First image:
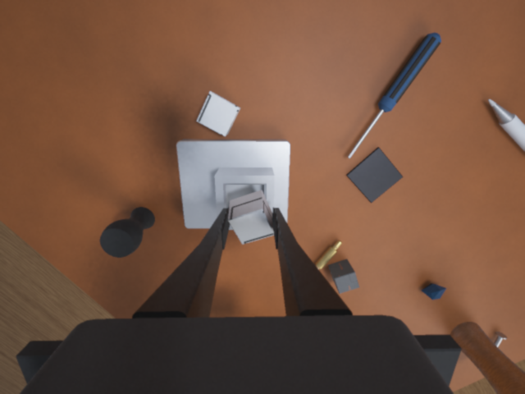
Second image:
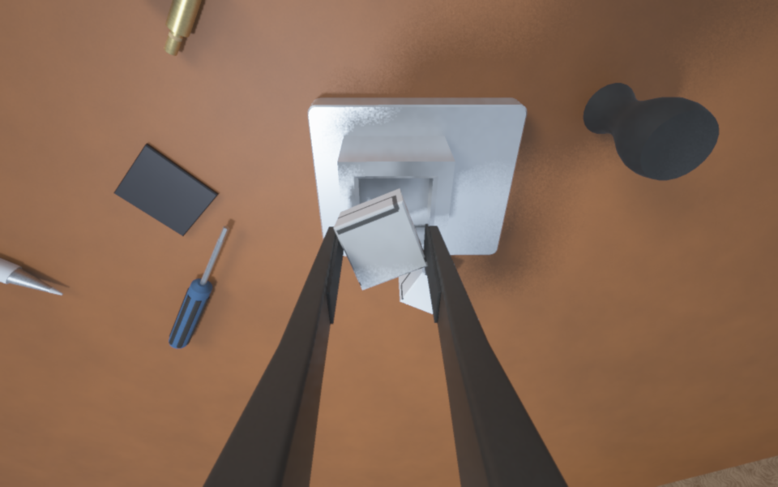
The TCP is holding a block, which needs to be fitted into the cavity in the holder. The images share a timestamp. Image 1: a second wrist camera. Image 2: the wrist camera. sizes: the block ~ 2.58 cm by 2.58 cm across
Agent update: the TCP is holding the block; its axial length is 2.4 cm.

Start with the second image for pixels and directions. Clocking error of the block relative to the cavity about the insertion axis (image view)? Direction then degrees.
CCW 21.5 deg
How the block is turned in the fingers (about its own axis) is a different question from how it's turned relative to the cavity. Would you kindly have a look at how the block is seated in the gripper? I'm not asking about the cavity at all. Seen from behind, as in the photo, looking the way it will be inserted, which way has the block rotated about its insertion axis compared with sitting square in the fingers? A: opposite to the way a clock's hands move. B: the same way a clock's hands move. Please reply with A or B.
A
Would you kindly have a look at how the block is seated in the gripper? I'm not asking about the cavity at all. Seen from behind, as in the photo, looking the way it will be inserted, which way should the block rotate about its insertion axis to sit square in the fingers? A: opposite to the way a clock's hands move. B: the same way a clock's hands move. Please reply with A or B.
B
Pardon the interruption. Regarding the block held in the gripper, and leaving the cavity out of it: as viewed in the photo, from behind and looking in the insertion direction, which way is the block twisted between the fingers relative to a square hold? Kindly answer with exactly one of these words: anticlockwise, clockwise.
anticlockwise
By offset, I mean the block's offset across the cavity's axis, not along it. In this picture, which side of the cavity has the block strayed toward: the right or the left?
It has strayed toward the left.
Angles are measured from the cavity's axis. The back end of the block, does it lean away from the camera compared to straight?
No
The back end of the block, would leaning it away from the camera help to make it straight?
Yes
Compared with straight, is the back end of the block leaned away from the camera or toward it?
Toward the camera
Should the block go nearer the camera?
Yes
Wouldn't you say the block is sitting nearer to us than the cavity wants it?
No
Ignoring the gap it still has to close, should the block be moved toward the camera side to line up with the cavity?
Yes
